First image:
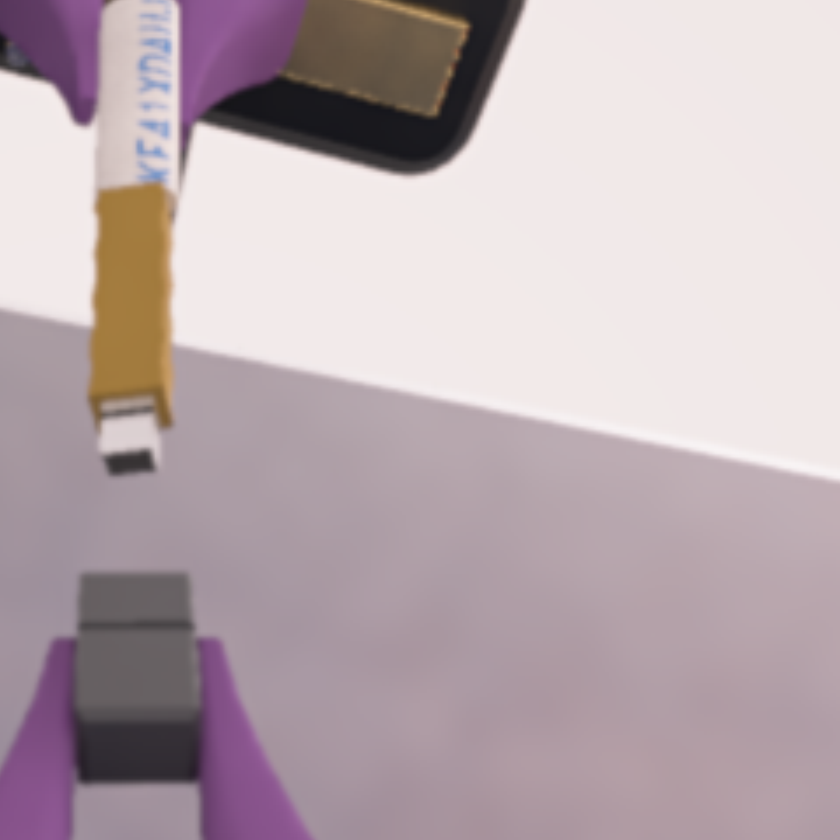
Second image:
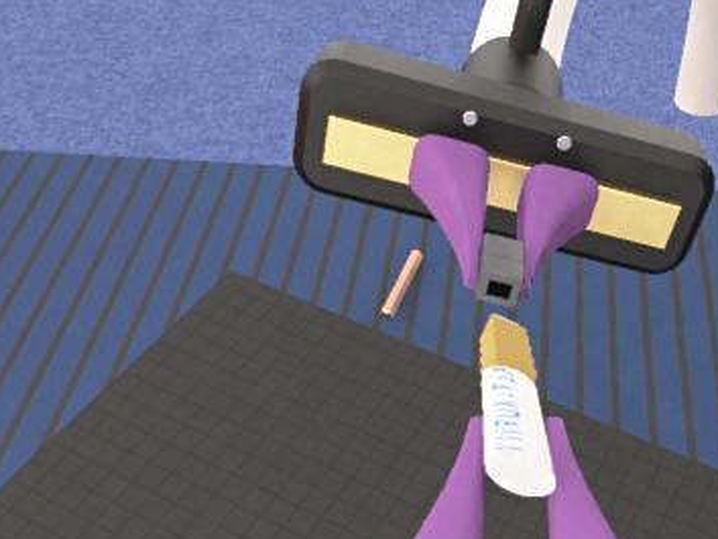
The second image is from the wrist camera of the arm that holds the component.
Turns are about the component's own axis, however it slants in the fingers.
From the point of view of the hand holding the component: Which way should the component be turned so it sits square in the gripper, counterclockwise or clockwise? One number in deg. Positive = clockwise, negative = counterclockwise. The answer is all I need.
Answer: -25
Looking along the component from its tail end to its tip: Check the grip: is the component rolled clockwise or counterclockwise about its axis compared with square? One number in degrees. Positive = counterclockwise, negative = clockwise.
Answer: -25
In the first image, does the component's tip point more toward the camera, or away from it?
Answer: Toward
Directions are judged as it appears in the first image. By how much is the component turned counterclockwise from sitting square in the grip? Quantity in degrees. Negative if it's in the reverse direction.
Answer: 25
